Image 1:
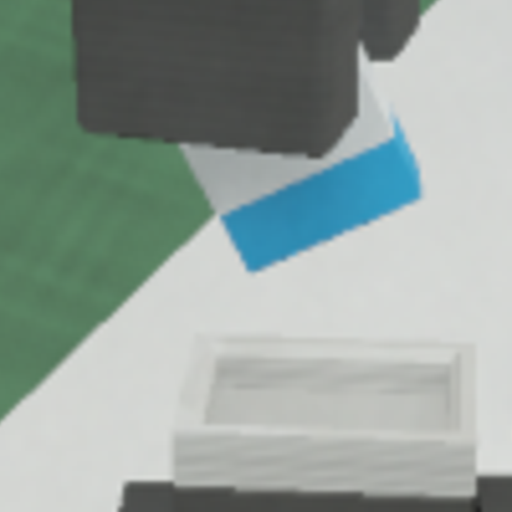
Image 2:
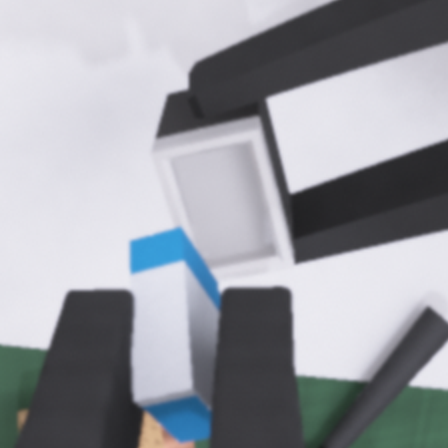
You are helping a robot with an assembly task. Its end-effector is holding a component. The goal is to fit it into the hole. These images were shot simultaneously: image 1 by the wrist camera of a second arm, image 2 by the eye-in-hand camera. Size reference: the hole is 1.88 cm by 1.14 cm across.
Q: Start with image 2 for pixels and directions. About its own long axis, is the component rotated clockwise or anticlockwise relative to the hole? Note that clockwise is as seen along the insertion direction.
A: anticlockwise
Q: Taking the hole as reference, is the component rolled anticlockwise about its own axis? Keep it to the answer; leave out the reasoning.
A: yes
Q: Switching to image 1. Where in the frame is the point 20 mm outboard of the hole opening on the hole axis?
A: (330, 148)
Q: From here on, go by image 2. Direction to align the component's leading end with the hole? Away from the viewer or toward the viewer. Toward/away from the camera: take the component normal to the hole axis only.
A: toward
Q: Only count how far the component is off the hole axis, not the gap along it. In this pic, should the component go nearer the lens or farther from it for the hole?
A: Nearer
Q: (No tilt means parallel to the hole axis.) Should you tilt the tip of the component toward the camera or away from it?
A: away
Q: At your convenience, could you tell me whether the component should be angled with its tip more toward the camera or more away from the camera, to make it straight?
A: Away
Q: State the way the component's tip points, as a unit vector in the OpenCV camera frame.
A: [-0.11, -0.87, 0.49]
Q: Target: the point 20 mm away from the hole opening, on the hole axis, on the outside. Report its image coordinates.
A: (217, 287)
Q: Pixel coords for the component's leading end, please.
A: (175, 261)
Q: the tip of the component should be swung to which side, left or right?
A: right
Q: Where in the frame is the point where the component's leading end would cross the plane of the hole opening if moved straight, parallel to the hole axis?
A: (182, 220)
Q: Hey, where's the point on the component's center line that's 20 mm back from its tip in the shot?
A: (183, 395)
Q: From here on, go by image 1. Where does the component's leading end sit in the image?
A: (335, 219)
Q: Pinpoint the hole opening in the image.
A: (328, 385)
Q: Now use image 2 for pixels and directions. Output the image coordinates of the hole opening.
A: (224, 212)
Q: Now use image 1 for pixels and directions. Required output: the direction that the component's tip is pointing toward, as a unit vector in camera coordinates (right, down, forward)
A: [0.45, 0.80, 0.40]
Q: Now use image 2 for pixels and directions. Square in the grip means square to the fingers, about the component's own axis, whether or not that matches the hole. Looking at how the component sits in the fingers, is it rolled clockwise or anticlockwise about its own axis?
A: anticlockwise
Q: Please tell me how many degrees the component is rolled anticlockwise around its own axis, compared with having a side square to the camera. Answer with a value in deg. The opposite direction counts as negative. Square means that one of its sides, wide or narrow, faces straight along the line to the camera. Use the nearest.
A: 19
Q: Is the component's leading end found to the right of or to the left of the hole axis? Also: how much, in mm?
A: left, 5.9 mm
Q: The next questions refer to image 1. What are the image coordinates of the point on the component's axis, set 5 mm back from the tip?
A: (307, 165)
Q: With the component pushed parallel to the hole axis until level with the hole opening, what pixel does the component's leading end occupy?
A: (333, 346)
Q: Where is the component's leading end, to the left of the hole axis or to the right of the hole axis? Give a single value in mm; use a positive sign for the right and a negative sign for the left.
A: 0.4
